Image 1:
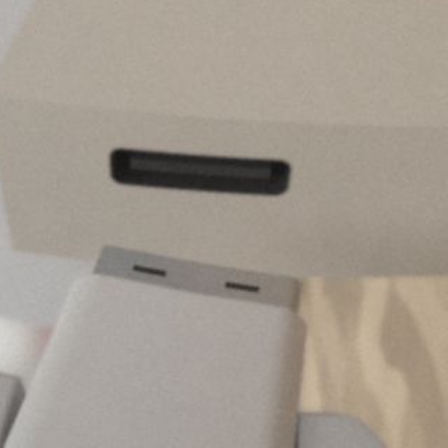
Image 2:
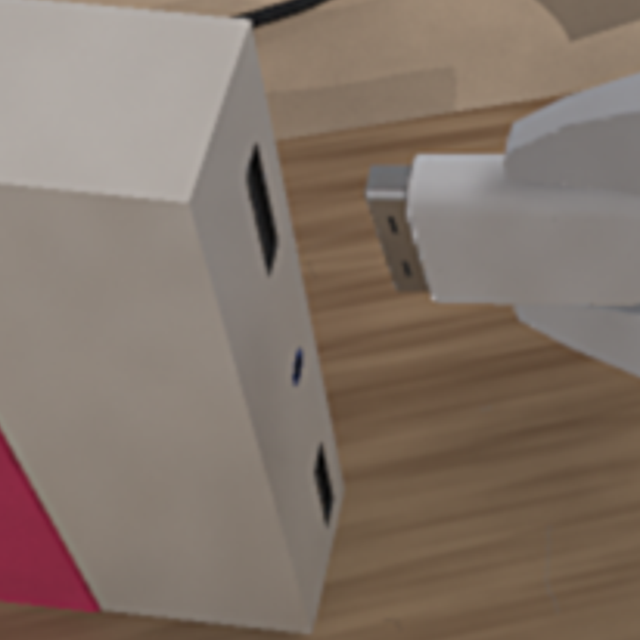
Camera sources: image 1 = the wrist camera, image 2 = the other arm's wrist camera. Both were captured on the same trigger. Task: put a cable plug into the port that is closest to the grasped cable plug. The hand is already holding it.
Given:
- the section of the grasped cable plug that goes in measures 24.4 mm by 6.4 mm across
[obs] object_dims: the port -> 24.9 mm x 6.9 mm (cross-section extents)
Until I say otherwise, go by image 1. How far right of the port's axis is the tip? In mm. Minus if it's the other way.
+1.1
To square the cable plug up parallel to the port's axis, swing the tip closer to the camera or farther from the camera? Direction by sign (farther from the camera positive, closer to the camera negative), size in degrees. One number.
-1
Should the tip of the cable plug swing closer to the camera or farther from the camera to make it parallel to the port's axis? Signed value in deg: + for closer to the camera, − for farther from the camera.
+1
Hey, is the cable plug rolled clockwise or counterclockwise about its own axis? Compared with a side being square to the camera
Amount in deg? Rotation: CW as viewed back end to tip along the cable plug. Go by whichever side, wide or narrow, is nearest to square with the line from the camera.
7° counterclockwise
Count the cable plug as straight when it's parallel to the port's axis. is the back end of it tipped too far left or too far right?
left
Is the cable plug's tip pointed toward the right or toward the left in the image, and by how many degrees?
Toward the right, 8°
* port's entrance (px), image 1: (199, 173)
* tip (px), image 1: (199, 277)
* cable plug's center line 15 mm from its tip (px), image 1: (172, 378)
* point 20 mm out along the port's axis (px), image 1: (189, 285)
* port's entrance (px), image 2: (262, 211)
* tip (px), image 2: (384, 230)
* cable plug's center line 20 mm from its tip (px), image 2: (516, 231)
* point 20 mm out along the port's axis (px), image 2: (395, 225)
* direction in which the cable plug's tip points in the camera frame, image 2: [-0.99, -0.01, 0.14]
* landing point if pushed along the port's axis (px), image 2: (263, 218)
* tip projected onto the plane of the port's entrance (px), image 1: (207, 175)
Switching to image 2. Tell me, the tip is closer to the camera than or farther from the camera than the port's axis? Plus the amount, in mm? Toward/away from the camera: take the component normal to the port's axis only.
0.6 mm farther
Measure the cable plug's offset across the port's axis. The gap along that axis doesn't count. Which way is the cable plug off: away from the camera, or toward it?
away
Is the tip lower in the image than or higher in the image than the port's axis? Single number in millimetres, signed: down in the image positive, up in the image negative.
+1.0
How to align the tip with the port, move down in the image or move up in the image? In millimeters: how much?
1.0 mm up
